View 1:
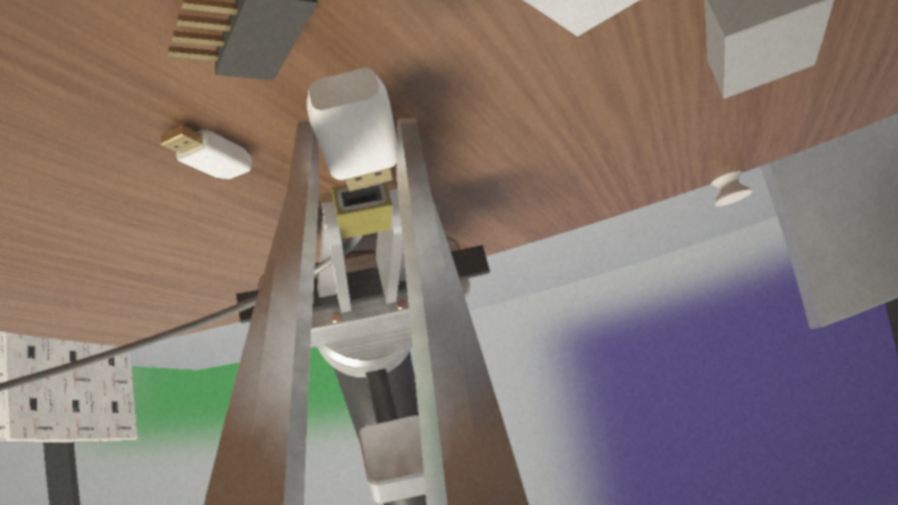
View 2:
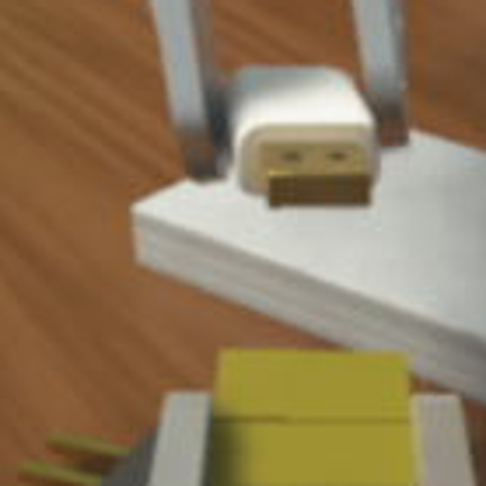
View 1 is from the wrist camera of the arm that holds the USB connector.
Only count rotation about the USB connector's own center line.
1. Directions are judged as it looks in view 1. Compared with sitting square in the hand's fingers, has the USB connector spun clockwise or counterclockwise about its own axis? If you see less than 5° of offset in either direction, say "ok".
counterclockwise
